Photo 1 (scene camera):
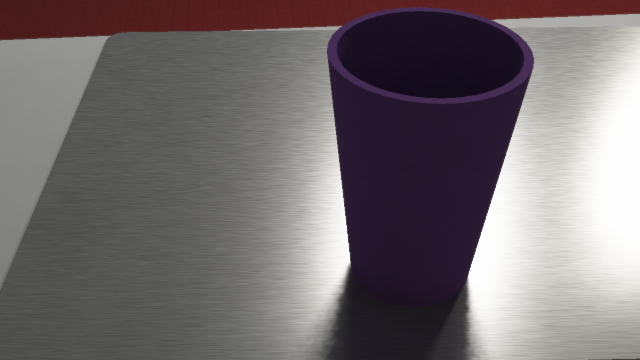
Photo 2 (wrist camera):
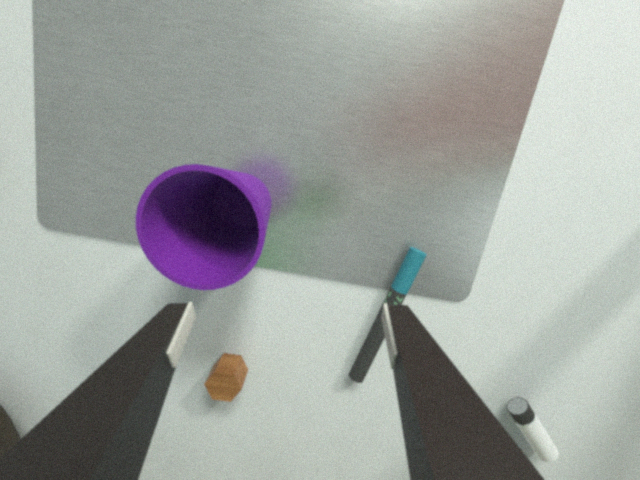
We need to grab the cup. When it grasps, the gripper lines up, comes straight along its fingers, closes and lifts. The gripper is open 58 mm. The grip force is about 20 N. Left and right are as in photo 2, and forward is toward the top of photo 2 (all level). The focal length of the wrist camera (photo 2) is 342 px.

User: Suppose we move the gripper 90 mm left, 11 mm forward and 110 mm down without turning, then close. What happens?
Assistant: It's held firmly, and lifts cleanly.
